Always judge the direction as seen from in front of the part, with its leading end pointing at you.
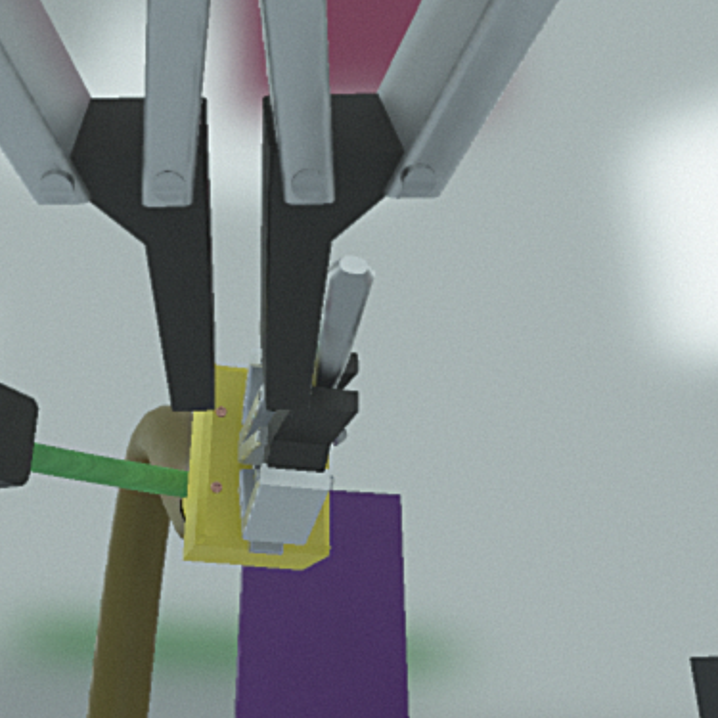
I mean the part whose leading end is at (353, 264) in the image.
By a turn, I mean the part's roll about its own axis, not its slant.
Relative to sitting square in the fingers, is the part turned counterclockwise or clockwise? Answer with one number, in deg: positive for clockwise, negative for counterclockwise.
11

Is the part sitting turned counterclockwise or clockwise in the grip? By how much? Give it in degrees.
clockwise, 11°
